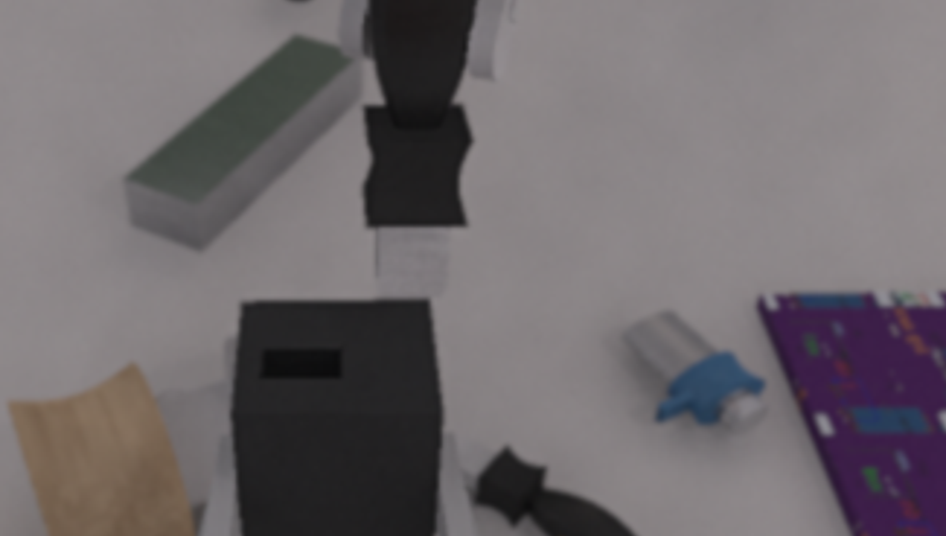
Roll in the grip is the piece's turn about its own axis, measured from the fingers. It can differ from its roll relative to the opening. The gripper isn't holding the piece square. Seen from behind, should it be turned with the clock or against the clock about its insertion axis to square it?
It should be turned with the clock.
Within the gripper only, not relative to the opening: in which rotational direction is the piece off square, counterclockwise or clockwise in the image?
Counterclockwise
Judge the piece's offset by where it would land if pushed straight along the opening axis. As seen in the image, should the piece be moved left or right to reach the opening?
Left
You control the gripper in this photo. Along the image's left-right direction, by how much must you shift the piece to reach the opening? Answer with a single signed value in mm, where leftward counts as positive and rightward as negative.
+16.5 mm
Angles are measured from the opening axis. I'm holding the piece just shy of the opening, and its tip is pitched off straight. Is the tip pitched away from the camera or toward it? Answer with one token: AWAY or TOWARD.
TOWARD
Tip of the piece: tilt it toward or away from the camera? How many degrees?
Away, 5°
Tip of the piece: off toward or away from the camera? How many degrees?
Toward, 5°
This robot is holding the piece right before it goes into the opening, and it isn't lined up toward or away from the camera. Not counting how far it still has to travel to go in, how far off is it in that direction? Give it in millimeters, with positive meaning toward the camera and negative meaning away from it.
-7.4 mm
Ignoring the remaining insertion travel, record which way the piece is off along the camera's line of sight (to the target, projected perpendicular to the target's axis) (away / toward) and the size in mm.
Away, 7.4 mm
